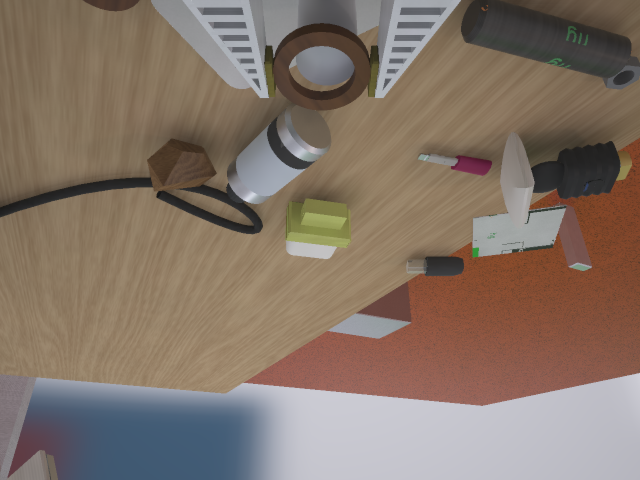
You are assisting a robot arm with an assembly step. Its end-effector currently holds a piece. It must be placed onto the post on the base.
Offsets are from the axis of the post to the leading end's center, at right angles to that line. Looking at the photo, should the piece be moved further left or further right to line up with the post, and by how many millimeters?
Further right, 1.8 mm
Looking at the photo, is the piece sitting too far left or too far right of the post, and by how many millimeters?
Too far left, 1.8 mm
